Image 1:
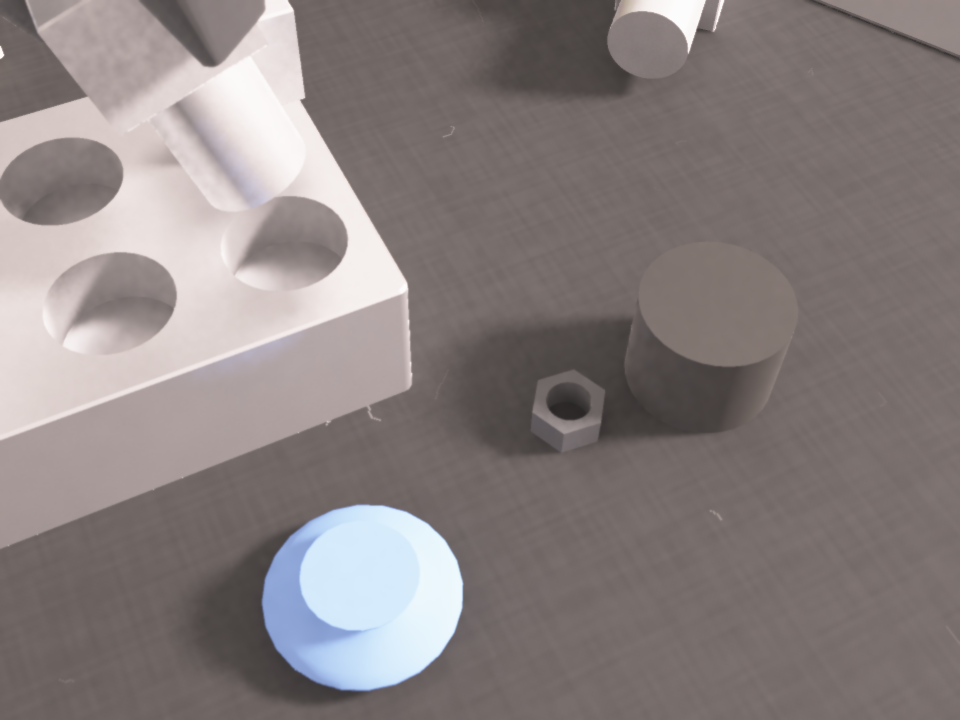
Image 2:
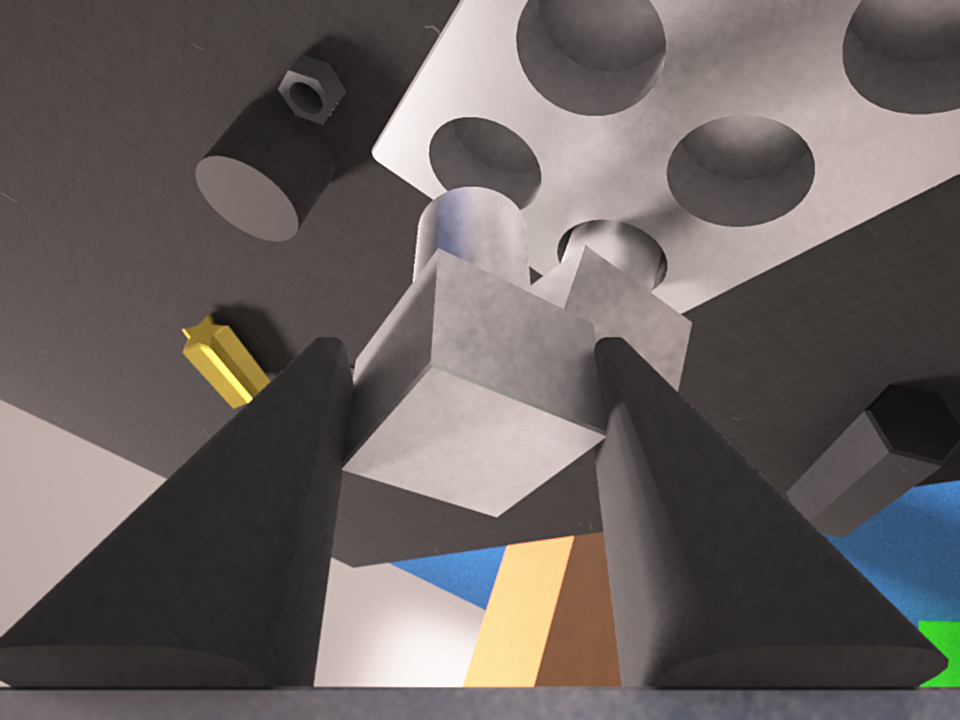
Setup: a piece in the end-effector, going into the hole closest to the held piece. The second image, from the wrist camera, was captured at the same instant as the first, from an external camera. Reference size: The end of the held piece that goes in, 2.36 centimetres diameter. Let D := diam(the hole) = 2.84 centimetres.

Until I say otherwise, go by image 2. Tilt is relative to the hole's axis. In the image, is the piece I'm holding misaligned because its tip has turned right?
No
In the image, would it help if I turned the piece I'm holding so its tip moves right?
Yes
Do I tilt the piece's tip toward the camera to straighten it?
Yes.
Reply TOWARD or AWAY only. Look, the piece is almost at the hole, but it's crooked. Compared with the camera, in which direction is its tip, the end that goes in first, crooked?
AWAY
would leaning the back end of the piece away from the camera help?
yes
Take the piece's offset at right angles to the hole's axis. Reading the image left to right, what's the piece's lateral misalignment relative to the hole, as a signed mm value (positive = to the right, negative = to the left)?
+3.9 mm
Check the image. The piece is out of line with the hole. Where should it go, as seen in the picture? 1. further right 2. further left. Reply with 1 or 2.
2
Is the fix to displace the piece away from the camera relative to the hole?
Yes
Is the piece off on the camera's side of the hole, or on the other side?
the camera's side
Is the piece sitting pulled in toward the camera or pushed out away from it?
Pulled in toward the camera, 2.2 mm.
